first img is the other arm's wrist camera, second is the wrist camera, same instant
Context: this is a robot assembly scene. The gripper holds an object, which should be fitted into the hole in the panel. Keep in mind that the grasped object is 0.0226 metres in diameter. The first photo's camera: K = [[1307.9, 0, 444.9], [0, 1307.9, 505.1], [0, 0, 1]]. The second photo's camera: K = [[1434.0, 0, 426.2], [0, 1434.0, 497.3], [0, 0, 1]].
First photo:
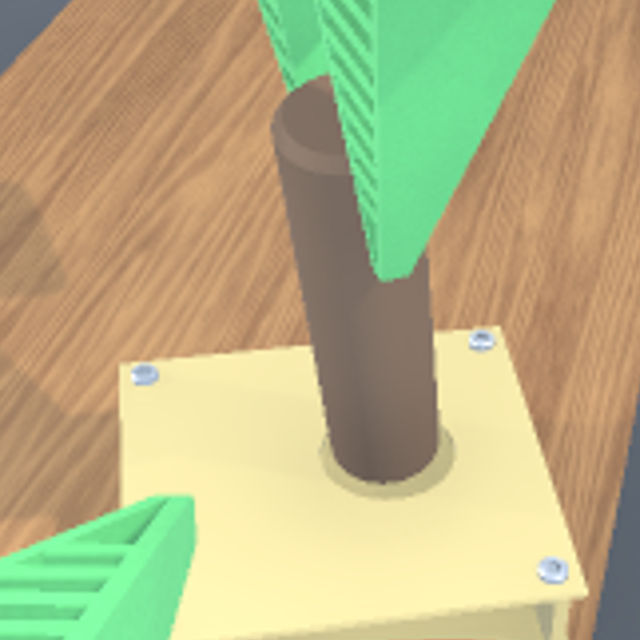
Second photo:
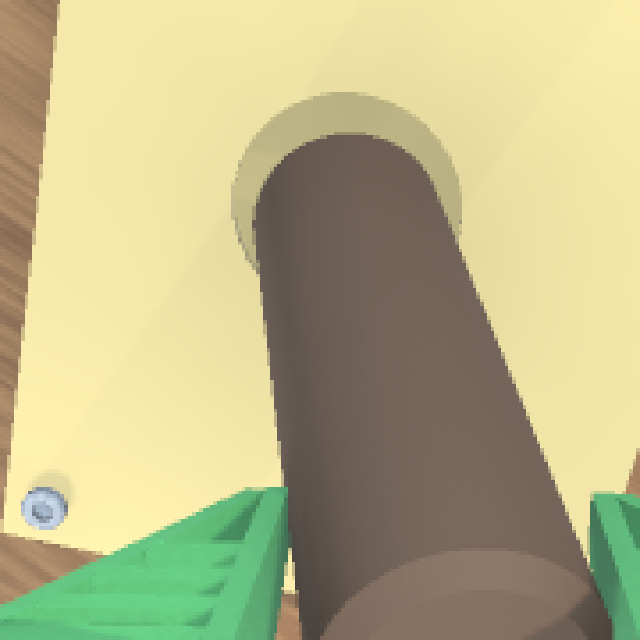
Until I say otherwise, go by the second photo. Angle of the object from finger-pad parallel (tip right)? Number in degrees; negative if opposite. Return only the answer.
-9
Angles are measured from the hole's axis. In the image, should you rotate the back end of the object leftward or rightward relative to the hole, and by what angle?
Leftward, 11°
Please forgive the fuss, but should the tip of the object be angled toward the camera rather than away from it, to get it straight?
No
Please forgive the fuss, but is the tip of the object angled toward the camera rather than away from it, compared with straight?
Yes
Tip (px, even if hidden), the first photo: (385, 443)
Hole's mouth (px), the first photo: (387, 451)
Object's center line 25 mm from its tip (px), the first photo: (376, 368)
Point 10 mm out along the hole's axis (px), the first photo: (387, 415)
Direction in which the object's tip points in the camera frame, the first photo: [0.03, 0.53, 0.84]
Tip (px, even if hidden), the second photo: (346, 218)
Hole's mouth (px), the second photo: (347, 210)
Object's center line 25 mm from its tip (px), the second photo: (369, 309)
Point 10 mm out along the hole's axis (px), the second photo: (341, 232)
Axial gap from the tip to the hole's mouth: 2.3 mm
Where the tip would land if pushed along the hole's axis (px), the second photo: (347, 213)
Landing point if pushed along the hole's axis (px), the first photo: (386, 451)
